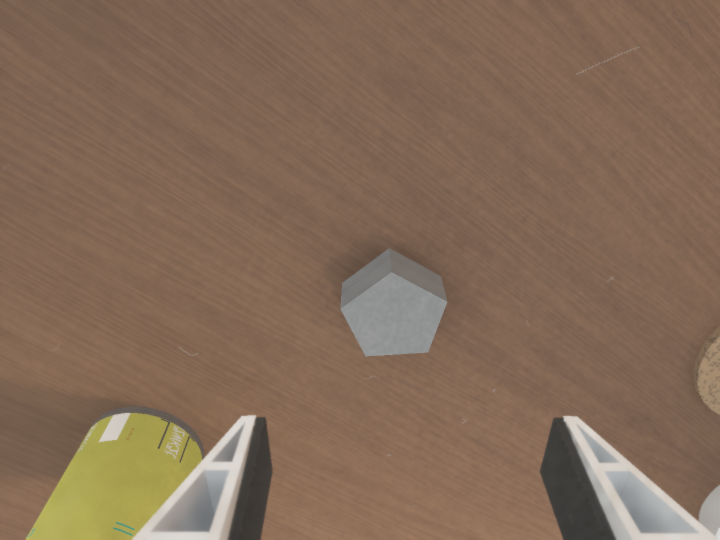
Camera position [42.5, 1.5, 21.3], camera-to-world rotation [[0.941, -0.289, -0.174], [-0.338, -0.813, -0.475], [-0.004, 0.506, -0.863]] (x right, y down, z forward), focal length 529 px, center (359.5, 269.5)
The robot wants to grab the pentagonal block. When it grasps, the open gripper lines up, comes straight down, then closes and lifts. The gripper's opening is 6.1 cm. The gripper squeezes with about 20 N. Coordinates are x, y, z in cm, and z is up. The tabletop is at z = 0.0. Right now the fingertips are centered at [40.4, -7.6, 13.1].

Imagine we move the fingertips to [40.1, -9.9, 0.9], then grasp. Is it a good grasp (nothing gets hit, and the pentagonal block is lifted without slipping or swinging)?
No

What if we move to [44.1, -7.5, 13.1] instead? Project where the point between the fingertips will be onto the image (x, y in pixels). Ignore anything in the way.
[578, 401]

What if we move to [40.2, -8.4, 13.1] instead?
[410, 470]
